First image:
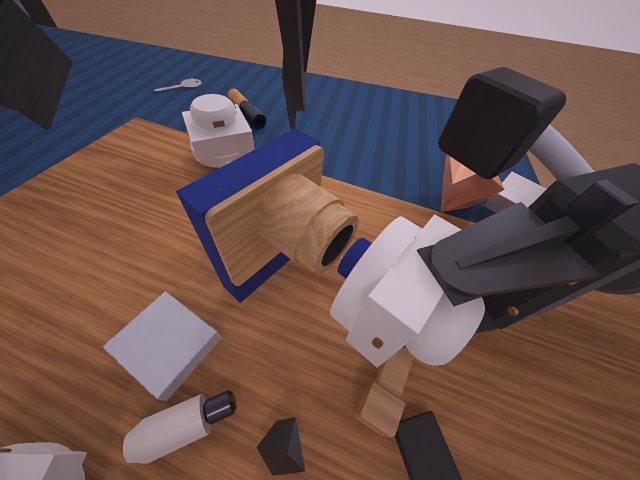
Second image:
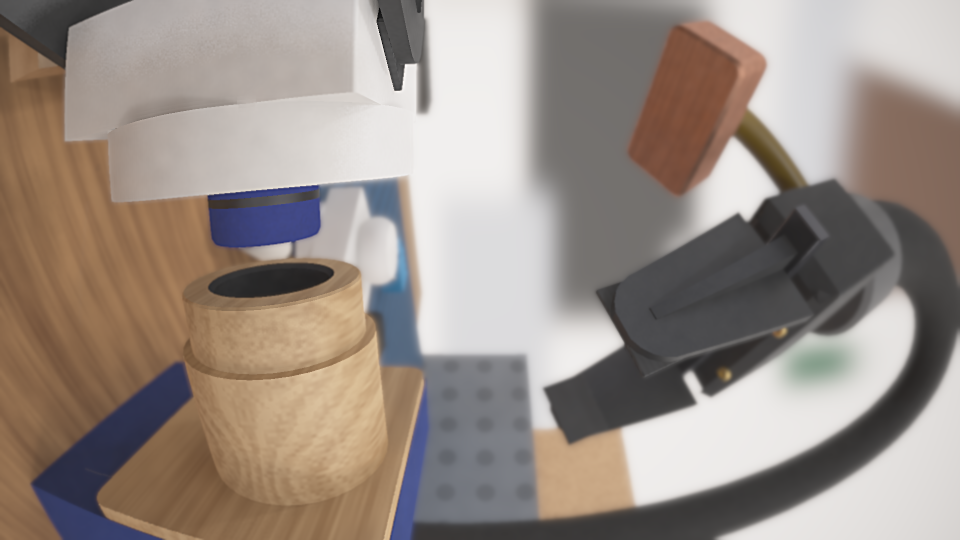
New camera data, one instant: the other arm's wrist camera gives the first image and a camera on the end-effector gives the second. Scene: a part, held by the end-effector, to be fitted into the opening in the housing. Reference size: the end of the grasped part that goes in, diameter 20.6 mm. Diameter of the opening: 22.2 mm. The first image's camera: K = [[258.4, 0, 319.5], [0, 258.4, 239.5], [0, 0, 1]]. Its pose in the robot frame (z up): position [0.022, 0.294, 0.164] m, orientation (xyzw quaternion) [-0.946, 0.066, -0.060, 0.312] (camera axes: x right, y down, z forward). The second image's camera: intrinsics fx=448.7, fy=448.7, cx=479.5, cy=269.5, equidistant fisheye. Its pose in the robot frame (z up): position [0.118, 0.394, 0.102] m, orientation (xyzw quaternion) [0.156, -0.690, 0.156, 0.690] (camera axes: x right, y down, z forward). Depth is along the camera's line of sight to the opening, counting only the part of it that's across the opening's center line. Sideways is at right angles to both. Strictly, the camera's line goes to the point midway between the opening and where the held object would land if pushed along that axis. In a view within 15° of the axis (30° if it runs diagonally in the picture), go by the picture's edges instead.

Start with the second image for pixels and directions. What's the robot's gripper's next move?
It's lined up and straight, so guide it straight in.
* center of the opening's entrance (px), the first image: x=337, y=245
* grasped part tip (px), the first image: x=350, y=255
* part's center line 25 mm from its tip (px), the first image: x=396, y=287
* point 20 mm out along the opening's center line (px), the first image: x=372, y=270
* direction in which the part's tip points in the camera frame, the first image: [-0.76, -0.55, 0.35]
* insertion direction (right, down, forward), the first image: [-0.76, -0.55, 0.35]
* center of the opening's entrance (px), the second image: x=270, y=277
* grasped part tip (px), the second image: x=266, y=236
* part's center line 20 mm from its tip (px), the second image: x=260, y=124
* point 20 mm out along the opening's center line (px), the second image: x=262, y=167
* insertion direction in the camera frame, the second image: [0.00, 0.97, 0.25]
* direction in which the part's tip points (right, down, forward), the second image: [0.00, 0.97, 0.25]
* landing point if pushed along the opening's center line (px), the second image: x=270, y=277
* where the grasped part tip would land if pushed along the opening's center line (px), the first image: x=337, y=245

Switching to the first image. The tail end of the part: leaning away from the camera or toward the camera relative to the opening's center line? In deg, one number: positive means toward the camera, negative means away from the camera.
0
